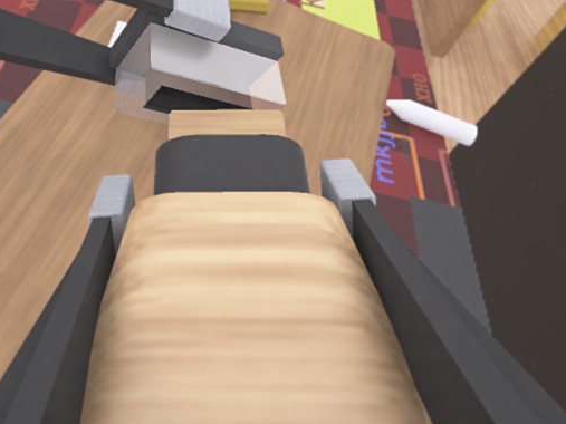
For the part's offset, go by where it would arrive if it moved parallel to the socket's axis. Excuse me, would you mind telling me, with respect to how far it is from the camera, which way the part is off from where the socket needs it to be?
Too near the camera

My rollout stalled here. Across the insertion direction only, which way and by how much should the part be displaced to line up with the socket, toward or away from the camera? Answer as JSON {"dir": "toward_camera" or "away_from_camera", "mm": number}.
{"dir": "away_from_camera", "mm": 11.9}

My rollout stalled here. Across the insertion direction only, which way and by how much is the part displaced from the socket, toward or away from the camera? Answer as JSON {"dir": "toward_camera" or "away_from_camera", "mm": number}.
{"dir": "toward_camera", "mm": 11.9}

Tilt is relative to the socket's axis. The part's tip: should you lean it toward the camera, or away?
toward

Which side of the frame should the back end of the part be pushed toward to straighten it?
Right

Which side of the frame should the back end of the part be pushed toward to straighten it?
Right

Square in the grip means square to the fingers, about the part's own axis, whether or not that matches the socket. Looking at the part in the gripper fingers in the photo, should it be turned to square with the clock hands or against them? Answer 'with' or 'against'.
against

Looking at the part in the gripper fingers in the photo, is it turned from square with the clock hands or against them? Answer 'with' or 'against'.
with

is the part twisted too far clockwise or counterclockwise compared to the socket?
counterclockwise

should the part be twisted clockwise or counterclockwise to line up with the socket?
clockwise

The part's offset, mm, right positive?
5.8 mm

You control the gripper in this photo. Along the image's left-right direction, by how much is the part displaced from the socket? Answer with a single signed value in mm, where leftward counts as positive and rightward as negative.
-5.8 mm

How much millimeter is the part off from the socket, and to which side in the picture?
5.8 mm to the right
